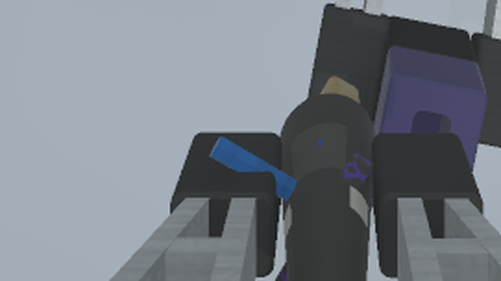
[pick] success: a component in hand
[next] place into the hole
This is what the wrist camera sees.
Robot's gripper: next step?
Tilt the component's rear end 3° left and 4° away from the camera, pivoting on its leading end. Turn it 20° counterclockwise, as seen from its rear end. Shift the component 13.5 mm right and 5.3 mm away from the camera. Then slide it straight in.
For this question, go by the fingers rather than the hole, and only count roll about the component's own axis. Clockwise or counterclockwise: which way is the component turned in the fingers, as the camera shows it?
clockwise
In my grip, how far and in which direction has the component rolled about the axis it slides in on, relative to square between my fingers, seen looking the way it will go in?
31° clockwise
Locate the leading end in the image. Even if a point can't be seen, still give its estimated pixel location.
[327, 113]
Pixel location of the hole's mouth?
[426, 151]
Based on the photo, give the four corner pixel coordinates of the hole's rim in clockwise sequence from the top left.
[415, 109], [453, 116], [437, 193], [400, 185]
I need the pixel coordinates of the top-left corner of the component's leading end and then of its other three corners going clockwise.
[331, 74], [359, 90], [322, 152], [294, 136]
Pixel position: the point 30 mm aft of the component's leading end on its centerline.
[327, 229]
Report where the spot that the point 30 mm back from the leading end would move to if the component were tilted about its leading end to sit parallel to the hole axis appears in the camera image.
[311, 247]
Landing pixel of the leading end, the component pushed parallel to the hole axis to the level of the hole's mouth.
[327, 111]
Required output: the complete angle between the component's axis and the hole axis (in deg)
5°
